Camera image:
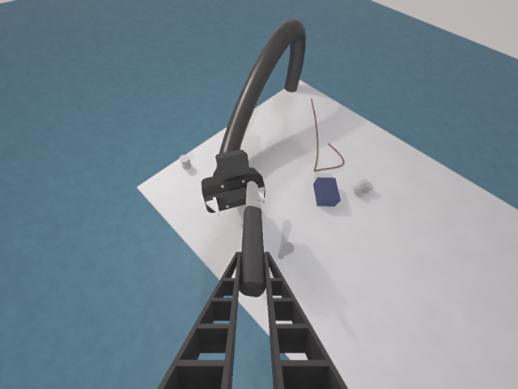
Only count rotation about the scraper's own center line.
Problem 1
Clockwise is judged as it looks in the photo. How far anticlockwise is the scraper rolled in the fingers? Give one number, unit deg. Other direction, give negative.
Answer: -17
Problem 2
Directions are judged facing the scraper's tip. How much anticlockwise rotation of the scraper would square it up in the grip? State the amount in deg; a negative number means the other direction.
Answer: -17
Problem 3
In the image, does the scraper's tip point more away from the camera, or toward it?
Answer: away
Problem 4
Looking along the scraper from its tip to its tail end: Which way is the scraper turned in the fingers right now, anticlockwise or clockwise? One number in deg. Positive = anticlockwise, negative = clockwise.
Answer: 17
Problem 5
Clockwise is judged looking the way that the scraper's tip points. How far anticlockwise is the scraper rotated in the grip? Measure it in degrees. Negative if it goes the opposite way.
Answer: -17
